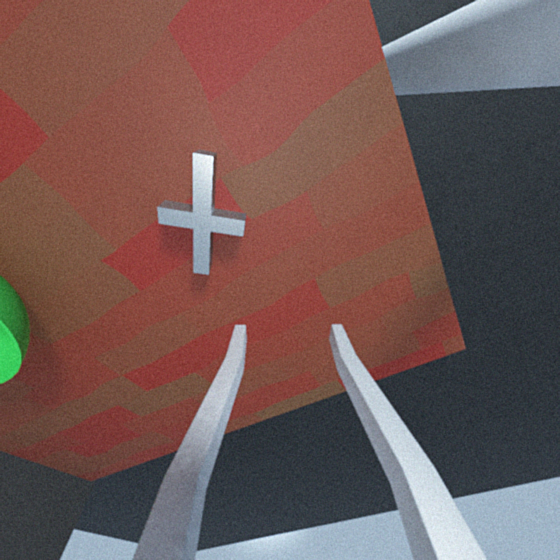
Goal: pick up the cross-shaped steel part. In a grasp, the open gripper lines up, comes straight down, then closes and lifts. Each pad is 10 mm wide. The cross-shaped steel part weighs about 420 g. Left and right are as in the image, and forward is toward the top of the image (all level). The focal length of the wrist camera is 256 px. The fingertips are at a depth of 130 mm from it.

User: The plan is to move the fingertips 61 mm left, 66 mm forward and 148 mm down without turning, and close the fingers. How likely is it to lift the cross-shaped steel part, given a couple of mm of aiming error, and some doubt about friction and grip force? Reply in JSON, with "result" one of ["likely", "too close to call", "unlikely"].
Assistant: {"result": "too close to call"}
